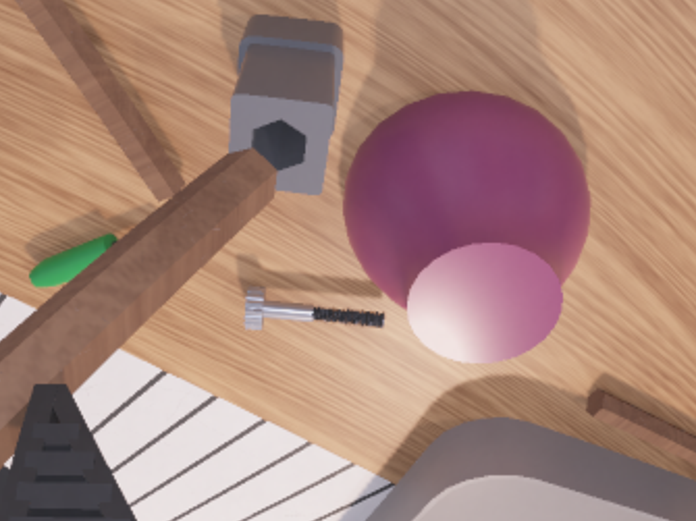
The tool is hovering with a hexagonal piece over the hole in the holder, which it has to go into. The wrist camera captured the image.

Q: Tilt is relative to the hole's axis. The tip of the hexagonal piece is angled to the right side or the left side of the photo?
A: It is angled to the right side.
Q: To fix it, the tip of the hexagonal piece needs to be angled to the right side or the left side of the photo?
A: It needs to be angled to the left side.
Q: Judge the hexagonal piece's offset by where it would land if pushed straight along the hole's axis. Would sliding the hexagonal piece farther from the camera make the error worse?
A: No
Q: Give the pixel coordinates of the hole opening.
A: (278, 146)
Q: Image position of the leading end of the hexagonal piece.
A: (250, 175)
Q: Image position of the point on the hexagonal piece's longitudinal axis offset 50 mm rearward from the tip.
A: (66, 339)
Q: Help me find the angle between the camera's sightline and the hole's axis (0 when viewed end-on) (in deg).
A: 30 deg
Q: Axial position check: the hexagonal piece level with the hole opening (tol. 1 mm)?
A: no
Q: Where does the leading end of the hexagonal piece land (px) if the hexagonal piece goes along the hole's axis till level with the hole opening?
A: (265, 107)
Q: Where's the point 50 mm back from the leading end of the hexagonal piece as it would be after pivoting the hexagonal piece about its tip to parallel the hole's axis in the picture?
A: (203, 388)
